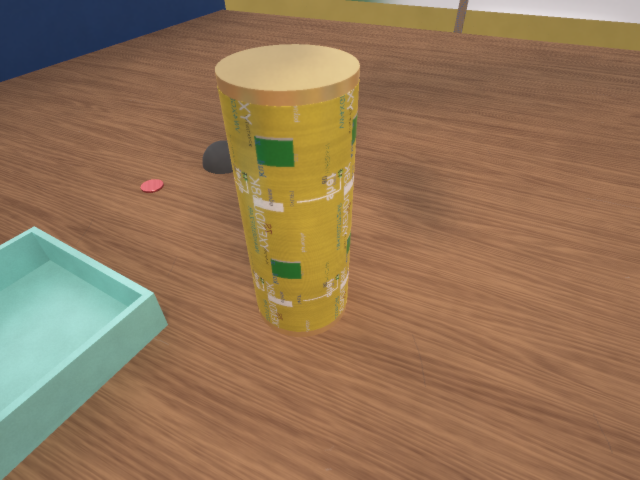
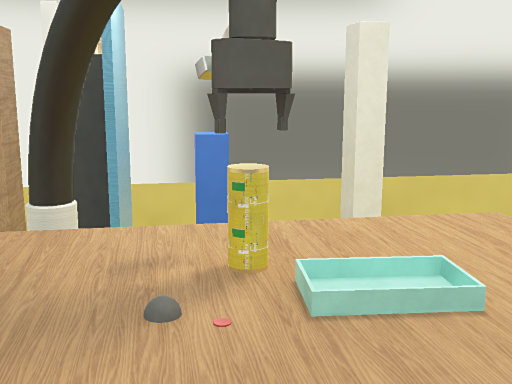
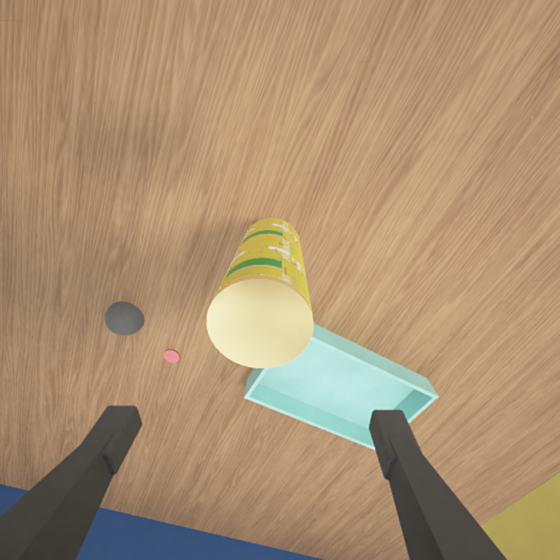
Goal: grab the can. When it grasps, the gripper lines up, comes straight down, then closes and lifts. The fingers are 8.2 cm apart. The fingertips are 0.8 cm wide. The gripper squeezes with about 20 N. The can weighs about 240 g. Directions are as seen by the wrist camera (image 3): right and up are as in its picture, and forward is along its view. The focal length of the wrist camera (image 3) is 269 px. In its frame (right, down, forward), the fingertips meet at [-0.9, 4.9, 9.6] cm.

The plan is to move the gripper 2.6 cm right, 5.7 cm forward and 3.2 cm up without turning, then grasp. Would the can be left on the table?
Yes.

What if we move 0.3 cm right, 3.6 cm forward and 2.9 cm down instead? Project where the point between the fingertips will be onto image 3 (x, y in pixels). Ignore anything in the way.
[266, 437]
